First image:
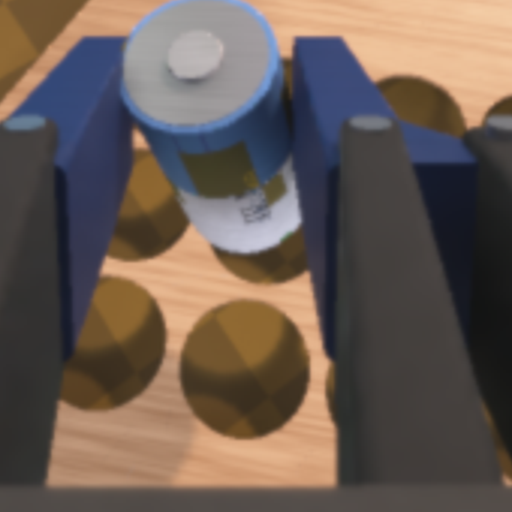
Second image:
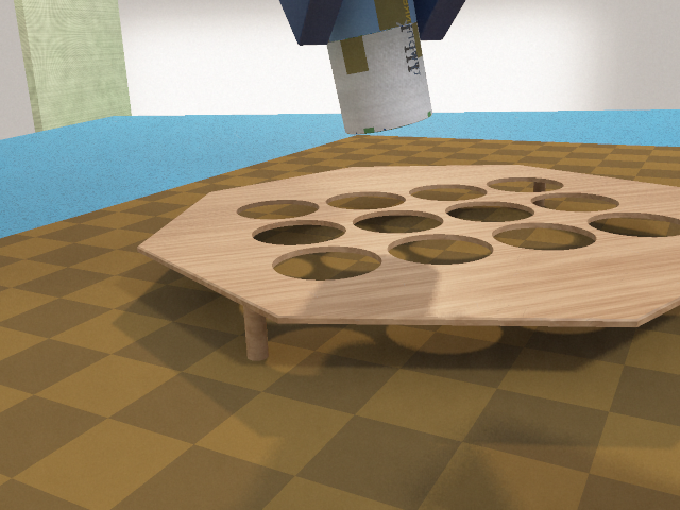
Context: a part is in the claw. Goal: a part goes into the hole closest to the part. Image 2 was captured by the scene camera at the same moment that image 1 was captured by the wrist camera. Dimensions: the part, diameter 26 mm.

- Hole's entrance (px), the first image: (266, 223)
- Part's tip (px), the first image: (247, 190)
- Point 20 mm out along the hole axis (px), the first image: (269, 193)
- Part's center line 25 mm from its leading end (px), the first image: (225, 133)
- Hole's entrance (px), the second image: (397, 220)
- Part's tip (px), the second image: (388, 123)
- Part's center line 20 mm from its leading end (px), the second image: (375, 53)
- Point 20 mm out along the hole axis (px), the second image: (397, 157)
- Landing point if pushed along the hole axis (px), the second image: (390, 225)
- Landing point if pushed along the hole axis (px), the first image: (246, 238)
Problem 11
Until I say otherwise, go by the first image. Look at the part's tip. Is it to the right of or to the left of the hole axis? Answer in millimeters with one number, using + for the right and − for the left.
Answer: -4.5
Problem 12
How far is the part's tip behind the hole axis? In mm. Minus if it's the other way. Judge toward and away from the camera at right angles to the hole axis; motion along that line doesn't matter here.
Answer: -3.8
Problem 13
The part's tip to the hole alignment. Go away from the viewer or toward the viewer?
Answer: Away
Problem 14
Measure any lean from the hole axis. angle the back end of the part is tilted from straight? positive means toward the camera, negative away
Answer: -3°
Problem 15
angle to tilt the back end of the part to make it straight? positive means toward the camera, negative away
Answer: +3°
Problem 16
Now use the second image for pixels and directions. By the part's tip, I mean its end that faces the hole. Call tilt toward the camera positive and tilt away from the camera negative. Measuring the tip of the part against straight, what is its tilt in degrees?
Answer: -2°
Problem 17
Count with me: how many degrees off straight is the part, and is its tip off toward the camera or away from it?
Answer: 2 degrees, away from the camera.
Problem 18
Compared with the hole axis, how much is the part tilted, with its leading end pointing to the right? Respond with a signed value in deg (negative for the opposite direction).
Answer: 10
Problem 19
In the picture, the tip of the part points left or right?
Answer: right
